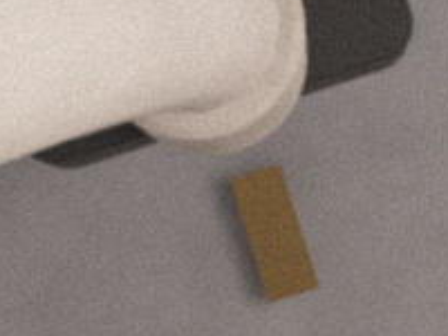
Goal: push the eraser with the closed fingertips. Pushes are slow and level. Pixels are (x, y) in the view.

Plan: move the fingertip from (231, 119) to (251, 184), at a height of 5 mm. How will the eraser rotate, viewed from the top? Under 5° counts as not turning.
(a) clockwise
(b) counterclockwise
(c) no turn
c
